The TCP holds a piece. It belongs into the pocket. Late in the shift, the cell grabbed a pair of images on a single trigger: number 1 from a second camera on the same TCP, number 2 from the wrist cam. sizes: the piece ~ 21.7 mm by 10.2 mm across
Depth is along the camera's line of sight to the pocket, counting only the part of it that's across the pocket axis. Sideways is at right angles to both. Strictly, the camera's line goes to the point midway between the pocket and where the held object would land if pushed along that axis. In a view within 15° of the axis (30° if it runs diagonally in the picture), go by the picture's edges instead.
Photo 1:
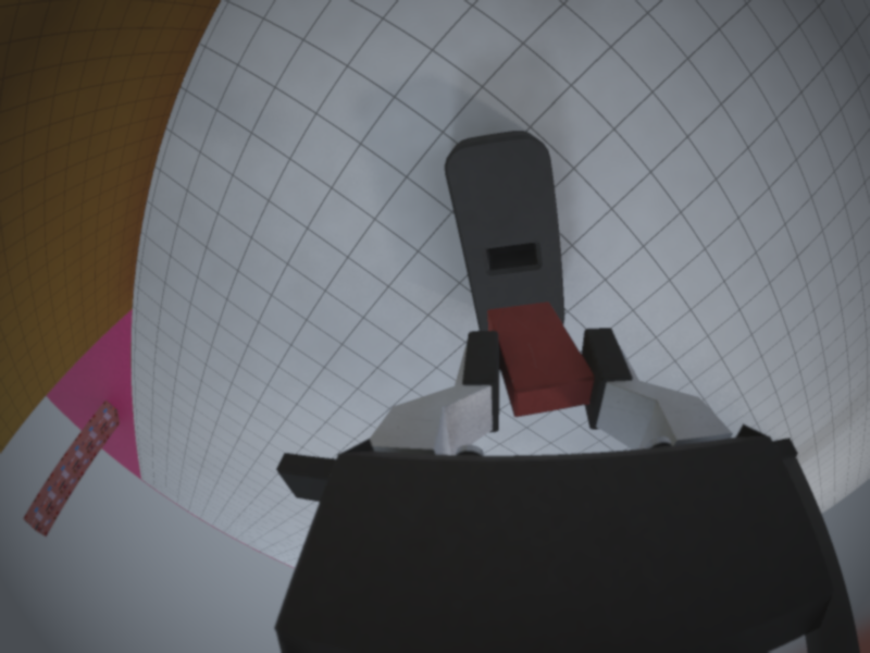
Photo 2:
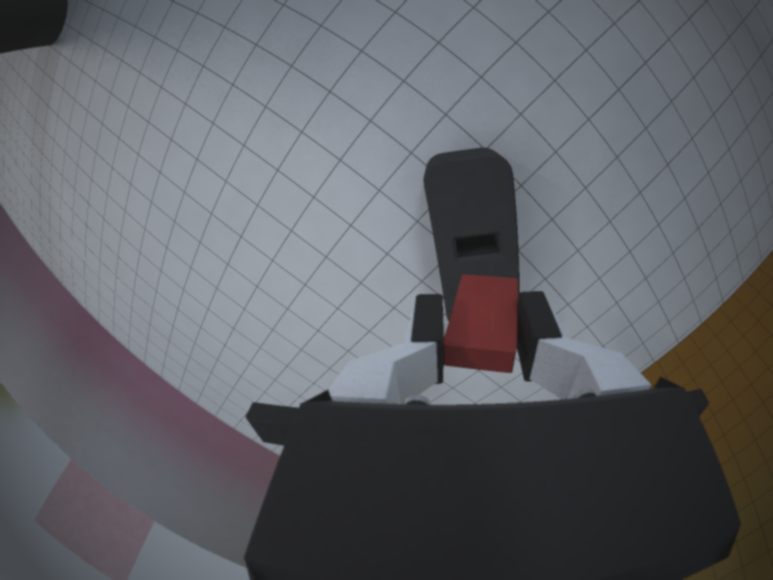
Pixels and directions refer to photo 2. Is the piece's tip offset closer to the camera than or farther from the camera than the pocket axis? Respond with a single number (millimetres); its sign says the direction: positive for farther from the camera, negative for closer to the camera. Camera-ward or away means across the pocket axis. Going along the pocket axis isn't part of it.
-2
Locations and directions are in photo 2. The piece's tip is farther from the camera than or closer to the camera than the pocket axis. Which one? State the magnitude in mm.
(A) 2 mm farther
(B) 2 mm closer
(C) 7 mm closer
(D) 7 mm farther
B
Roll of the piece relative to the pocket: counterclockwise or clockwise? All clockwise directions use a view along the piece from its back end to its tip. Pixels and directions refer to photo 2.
Clockwise
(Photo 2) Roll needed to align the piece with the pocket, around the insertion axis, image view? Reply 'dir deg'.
ccw 6
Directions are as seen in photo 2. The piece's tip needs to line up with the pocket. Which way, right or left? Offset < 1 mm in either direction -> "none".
none
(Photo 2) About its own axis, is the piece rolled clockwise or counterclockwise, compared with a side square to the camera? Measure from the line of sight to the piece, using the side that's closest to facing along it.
Counterclockwise
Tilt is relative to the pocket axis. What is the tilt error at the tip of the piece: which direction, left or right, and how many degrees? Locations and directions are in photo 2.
Right, 11°
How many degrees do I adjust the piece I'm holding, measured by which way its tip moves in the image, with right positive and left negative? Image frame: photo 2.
-11°
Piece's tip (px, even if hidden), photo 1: (518, 317)
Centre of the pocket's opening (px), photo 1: (512, 258)
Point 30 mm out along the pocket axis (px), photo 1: (516, 291)
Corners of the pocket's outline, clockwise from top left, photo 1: (485, 250), (536, 243), (538, 266), (489, 272)
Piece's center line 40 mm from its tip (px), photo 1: (554, 397)
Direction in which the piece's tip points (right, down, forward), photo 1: [-0.06, -0.55, 0.83]
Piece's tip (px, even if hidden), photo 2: (489, 286)
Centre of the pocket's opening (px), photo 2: (478, 247)
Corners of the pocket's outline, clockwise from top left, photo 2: (455, 240), (498, 234), (500, 254), (458, 259)
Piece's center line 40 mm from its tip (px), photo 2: (478, 358)
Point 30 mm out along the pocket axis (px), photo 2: (485, 275)
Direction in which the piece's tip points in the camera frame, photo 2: [0.32, -0.55, 0.77]
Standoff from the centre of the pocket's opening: 44 mm
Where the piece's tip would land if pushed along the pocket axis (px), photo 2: (478, 242)
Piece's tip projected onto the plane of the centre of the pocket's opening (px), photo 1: (512, 263)
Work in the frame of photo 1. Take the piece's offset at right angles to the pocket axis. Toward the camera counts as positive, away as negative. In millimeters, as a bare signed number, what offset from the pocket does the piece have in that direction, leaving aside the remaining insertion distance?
-3
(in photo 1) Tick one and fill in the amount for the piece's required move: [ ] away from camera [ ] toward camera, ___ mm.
Toward camera, 3 mm
